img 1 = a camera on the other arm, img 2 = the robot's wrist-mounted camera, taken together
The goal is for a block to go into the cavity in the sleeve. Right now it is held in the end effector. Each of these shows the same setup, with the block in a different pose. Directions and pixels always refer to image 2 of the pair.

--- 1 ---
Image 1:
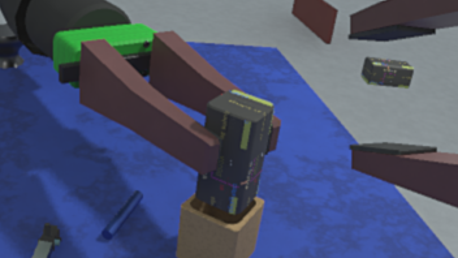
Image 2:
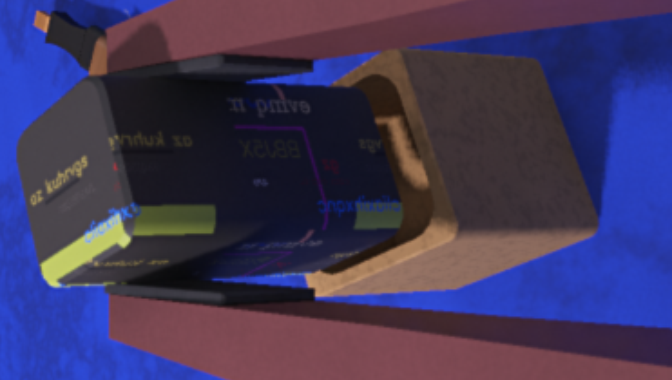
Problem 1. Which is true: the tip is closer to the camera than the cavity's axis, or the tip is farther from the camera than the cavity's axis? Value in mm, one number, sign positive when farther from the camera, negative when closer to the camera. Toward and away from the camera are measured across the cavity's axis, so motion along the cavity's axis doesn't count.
0.0
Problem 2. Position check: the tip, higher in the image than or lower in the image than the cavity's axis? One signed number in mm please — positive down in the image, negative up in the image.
1.0
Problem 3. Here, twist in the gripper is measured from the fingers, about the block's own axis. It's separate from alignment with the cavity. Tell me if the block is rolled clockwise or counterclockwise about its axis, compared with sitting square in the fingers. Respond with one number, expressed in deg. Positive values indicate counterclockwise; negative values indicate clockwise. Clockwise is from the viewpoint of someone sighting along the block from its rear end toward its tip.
21.0
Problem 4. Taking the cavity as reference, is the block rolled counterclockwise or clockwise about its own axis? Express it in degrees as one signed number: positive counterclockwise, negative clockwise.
0.0
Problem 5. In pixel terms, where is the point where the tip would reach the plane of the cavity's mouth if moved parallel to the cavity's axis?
(351, 182)

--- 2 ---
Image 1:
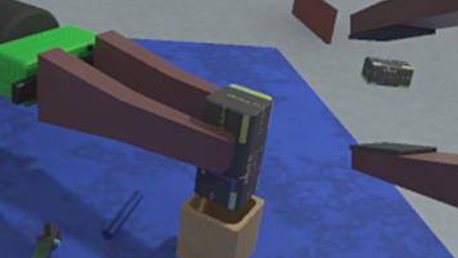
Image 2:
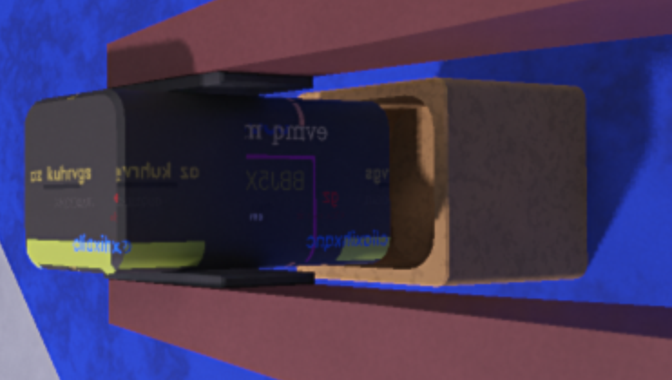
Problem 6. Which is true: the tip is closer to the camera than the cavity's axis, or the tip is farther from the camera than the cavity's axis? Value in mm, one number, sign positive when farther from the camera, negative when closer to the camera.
0.0
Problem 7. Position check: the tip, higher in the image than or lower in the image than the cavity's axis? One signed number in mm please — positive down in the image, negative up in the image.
0.0
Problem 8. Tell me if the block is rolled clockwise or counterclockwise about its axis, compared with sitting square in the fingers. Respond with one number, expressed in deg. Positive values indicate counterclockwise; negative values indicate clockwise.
0.0
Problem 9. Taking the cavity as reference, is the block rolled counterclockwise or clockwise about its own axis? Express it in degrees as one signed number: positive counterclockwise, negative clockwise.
0.0
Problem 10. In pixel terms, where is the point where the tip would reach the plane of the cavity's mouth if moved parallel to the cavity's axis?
(364, 183)

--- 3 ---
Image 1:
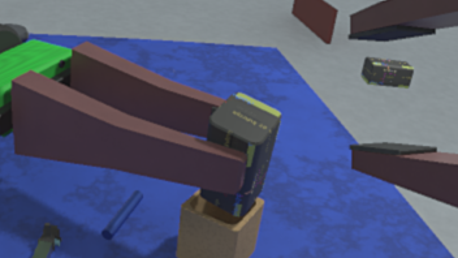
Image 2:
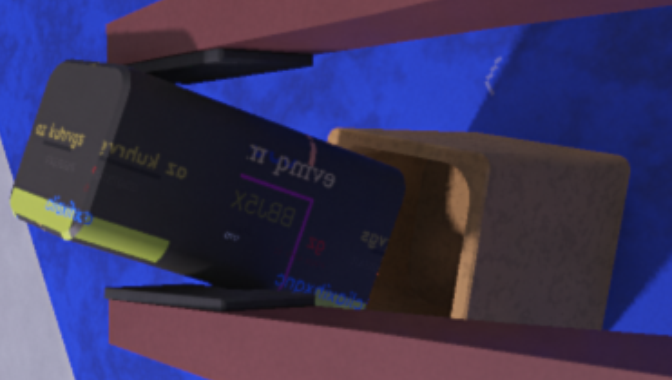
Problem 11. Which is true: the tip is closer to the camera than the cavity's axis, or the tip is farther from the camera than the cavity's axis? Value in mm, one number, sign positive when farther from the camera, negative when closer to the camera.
3.1
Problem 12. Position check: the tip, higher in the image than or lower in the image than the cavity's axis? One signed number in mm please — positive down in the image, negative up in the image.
-0.7
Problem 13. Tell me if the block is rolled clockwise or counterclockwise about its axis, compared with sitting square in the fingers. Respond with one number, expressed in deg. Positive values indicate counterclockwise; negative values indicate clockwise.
-10.0
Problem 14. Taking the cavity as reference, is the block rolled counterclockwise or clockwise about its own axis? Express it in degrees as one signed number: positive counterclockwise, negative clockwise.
0.5
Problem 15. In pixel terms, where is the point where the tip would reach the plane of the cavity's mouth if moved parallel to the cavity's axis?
(373, 235)

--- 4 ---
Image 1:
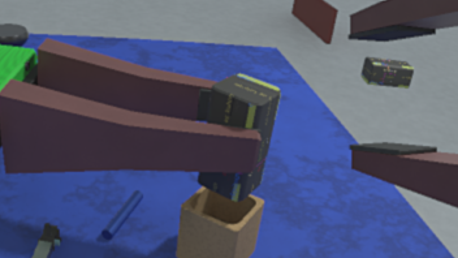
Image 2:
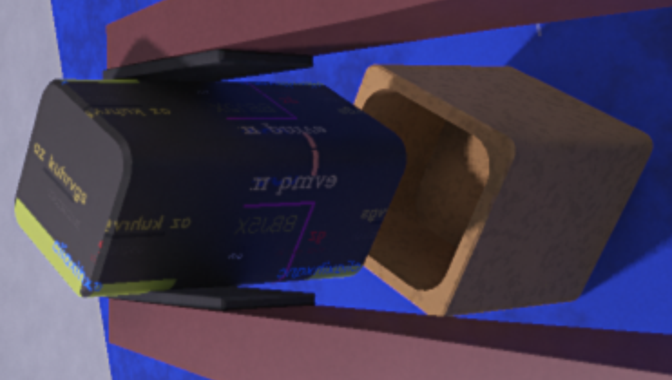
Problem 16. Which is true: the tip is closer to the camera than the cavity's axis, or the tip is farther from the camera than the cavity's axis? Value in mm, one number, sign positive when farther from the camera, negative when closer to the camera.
1.2
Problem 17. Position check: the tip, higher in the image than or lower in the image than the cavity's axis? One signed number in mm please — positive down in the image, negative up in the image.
-2.3
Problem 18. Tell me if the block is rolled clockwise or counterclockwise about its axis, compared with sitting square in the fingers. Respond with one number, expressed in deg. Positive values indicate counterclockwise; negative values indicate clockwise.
-31.0
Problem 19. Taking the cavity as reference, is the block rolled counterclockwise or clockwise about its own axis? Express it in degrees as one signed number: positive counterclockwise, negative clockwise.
-2.0
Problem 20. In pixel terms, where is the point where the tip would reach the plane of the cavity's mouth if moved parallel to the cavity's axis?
(396, 175)

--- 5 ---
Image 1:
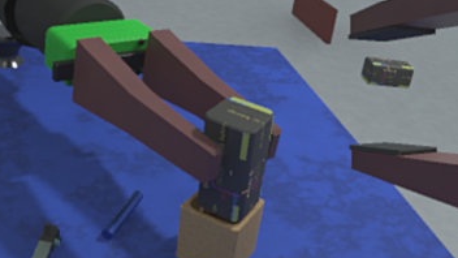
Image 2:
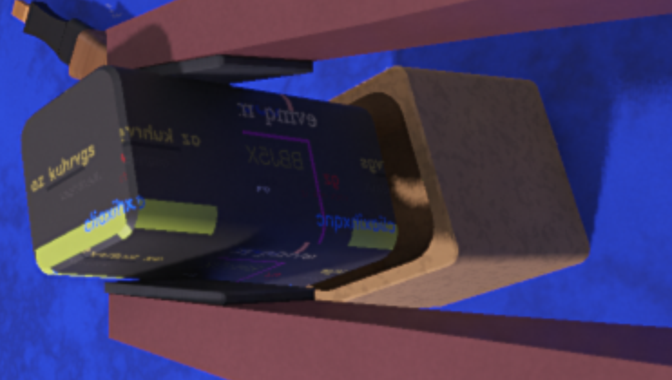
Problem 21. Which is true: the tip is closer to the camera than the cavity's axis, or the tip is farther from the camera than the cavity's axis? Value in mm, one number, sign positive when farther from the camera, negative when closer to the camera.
2.6
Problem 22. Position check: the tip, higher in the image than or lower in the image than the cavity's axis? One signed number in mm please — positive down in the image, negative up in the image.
1.0
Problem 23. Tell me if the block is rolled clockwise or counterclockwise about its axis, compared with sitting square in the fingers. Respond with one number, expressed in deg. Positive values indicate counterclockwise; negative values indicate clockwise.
18.4
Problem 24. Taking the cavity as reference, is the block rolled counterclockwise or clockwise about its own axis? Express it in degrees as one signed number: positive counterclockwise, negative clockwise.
-0.3
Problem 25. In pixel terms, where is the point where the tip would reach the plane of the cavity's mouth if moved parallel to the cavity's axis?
(336, 199)
